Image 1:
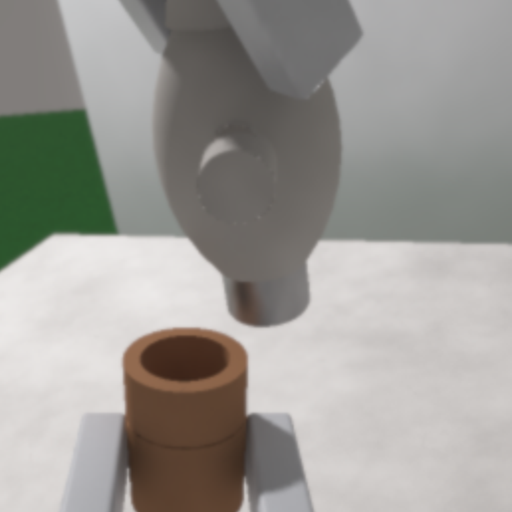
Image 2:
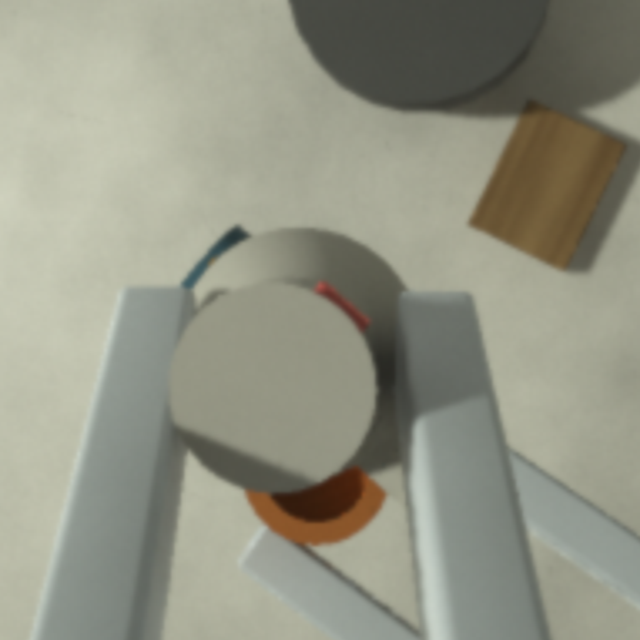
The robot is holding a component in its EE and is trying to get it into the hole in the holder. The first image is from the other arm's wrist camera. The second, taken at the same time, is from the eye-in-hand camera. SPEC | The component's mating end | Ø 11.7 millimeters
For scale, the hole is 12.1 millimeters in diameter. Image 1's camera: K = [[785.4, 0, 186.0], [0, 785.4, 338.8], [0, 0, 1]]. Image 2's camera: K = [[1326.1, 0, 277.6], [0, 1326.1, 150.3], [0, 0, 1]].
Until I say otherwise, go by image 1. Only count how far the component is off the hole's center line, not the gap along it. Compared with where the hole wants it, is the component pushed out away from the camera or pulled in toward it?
Pushed out
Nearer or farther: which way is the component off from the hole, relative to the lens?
Farther
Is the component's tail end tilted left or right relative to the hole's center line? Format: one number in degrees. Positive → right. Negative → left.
-9.1
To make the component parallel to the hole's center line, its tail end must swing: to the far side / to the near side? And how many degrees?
Far side, 4.5°
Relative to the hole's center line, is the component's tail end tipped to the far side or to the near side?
Near side
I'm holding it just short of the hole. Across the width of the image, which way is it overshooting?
To the right.
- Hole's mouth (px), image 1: (185,357)
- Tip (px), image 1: (269,305)
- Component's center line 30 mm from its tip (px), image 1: (239,92)
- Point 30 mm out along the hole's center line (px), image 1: (181,131)
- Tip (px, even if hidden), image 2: (314,332)
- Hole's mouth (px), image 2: (316,466)
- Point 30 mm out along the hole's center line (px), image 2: (310,464)
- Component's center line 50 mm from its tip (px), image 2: (277,380)
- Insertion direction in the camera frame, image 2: [0.05, 0.24, 0.97]
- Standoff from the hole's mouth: 3.4 mm
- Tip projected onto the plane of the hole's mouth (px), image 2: (315,336)
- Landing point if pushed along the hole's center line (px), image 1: (268,326)
